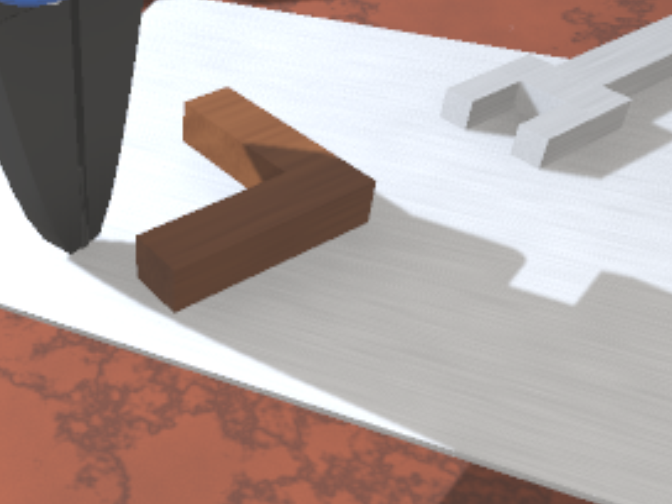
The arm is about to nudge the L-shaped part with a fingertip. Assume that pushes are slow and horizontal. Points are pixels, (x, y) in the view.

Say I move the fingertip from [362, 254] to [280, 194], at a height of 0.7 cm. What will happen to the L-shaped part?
It slides, and turns counterclockwise by about 15° (seen from above).
